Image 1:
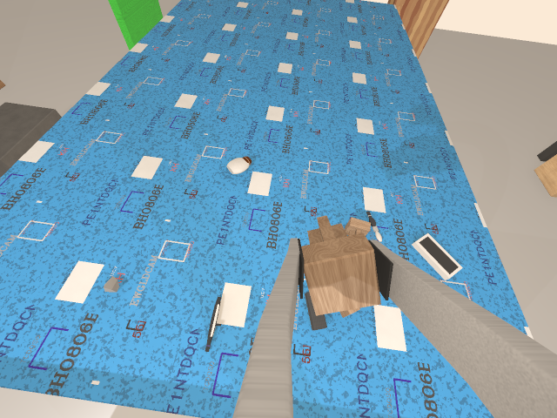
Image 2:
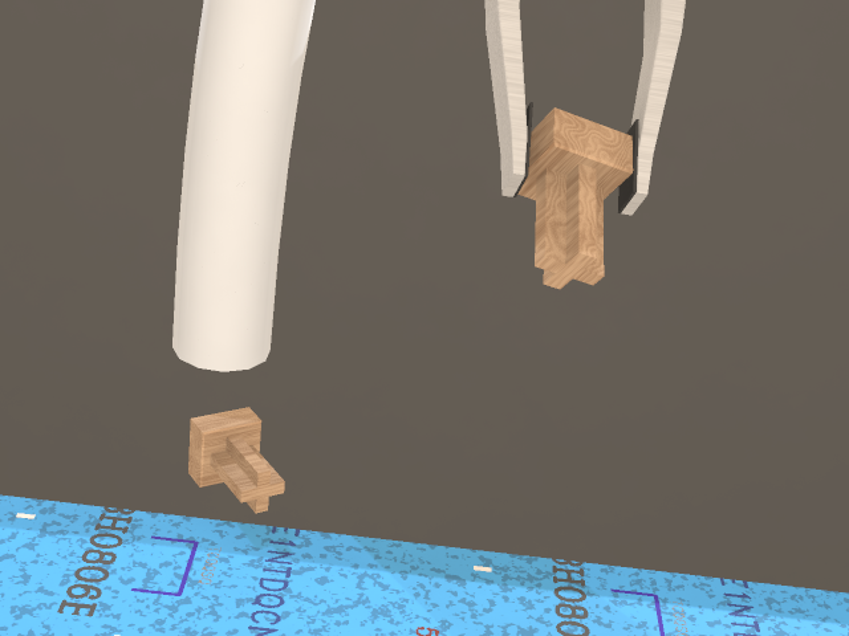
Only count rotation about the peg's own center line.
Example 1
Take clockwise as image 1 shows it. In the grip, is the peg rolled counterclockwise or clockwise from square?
Counterclockwise
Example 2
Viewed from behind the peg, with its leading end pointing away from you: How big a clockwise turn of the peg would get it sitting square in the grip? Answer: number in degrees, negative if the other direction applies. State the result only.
16
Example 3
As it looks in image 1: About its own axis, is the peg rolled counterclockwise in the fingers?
Yes
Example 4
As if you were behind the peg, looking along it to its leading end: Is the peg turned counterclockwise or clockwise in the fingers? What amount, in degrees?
Counterclockwise, 16 deg
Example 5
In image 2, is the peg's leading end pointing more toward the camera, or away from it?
Toward
